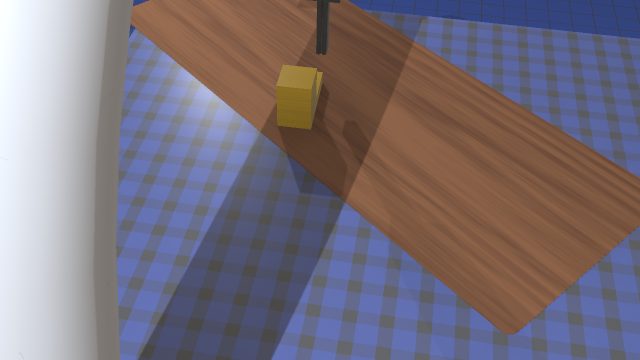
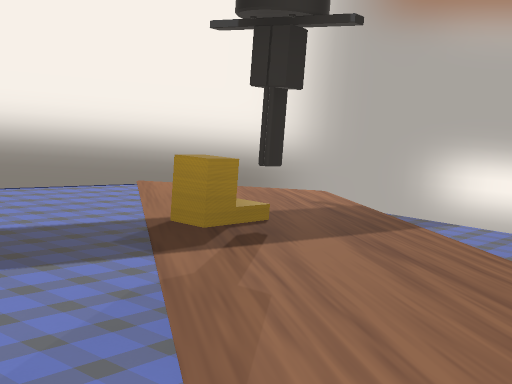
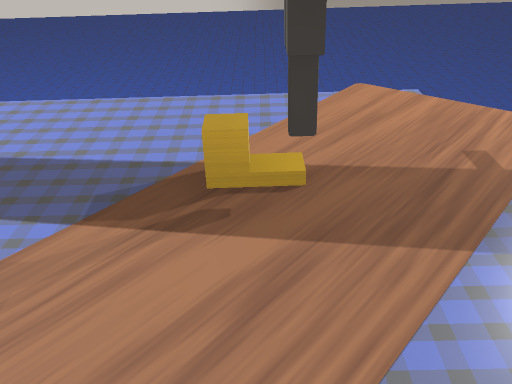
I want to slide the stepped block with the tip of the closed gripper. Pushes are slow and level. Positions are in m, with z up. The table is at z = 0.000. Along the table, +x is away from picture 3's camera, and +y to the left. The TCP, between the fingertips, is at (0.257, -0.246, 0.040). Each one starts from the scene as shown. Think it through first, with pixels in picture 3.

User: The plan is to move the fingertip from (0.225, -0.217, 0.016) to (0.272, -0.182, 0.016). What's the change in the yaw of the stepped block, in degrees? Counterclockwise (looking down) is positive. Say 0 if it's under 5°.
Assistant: Center of mass: (240, 155)
Path: (262, 189) to (213, 159)
Looking along the push, its line passes 0.016 m left of the center of mass.
Pushing on the left turns it clockwise.
Answer: -25

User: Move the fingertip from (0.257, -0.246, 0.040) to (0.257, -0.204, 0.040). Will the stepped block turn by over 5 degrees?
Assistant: Center of mass: (240, 155)
Path: (302, 134) to (241, 136)
Looking along the push, its line passes 0.015 m left of the center of mass.
Pushing on the left turns it clockwise.
Answer: Yes.

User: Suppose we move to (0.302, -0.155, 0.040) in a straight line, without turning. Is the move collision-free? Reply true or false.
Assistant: Path of the gripper's tip: (302, 134) to (179, 114)
Height above the table: 0.040 m to 0.040 m
After 0.031 m, a finger hits the stepped block at (247, 122).
Answer: false

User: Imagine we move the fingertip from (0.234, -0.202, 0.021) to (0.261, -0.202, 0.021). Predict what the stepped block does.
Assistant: Center of mass: (240, 155)
Path: (239, 176) to (240, 158)
The line of the push goes through the center of mass.
That leaves almost no lever to turn it.
Answer: It slides along with almost no turn.

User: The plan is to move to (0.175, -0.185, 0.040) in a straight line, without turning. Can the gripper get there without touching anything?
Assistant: Path of the gripper's tip: (302, 134) to (203, 197)
Height above the table: 0.040 m to 0.040 m
Nothing is in the way.
Answer: Yes
